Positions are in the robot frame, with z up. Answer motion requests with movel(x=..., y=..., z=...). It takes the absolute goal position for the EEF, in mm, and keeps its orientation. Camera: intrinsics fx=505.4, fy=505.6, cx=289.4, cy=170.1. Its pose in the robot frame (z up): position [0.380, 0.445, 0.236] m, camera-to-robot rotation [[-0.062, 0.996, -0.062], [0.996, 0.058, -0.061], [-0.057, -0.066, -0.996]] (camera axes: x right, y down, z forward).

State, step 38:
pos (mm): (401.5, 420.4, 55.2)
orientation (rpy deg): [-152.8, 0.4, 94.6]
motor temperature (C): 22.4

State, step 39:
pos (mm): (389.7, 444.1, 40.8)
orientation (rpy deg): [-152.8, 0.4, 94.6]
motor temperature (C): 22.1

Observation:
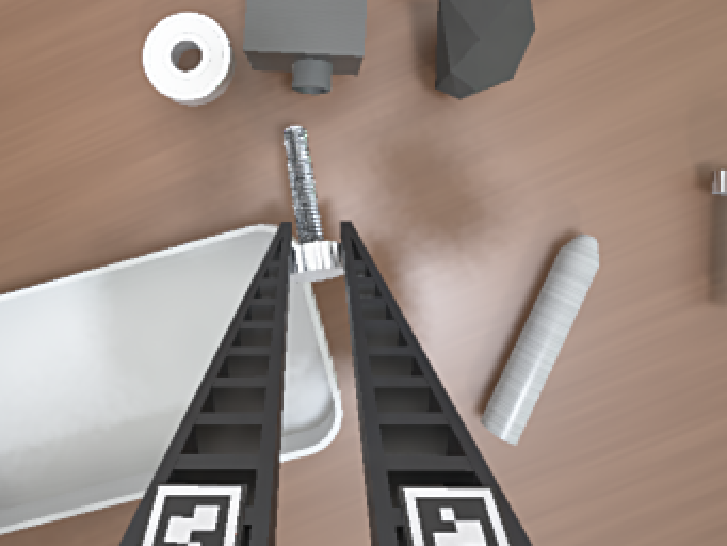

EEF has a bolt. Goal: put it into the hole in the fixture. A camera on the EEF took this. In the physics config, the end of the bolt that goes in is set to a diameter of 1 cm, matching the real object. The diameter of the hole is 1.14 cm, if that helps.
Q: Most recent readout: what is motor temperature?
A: 22.1 C
